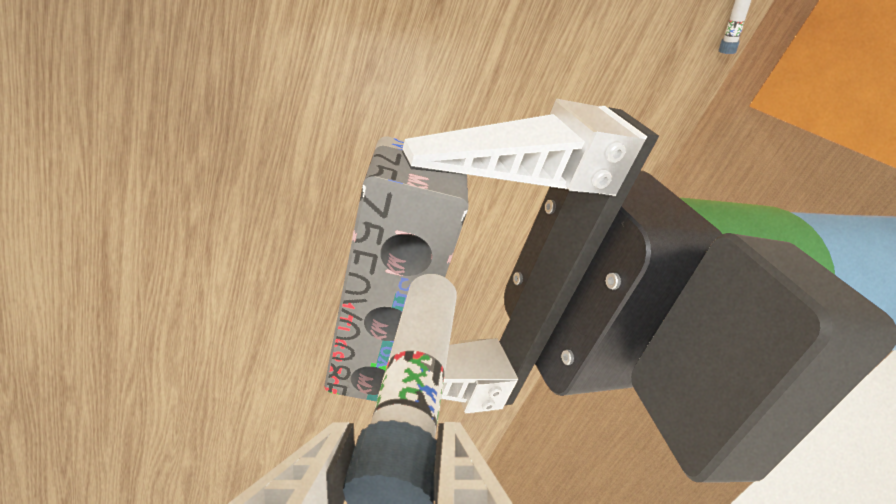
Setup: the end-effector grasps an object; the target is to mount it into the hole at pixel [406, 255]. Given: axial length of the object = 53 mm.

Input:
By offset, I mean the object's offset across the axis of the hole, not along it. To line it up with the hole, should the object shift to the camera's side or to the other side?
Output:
the camera's side
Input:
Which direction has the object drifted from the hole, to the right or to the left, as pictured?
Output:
It has drifted to the right.
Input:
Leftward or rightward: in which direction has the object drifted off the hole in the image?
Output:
Rightward
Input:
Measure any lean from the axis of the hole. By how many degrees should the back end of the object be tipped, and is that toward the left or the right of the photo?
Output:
5.6°, toward the right.
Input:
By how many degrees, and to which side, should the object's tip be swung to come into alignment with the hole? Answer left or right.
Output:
5.6 degrees, left
